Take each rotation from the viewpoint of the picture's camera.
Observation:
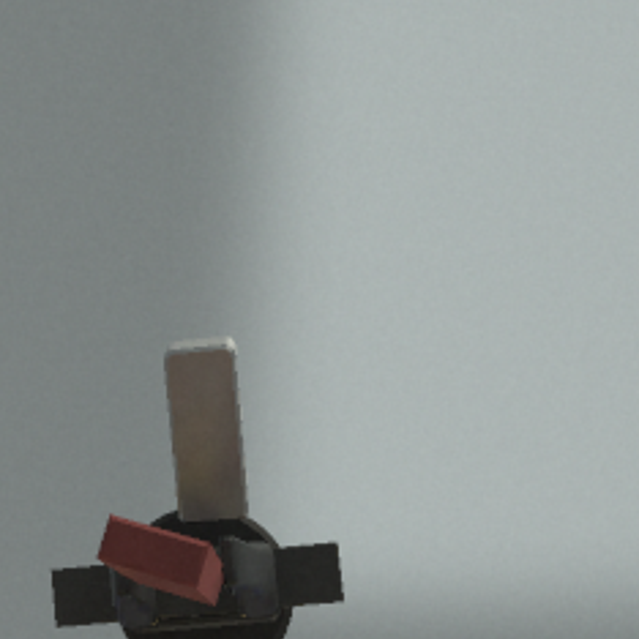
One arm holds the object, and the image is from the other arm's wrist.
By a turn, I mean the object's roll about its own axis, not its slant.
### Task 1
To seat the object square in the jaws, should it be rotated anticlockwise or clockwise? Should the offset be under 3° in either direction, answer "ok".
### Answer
anticlockwise
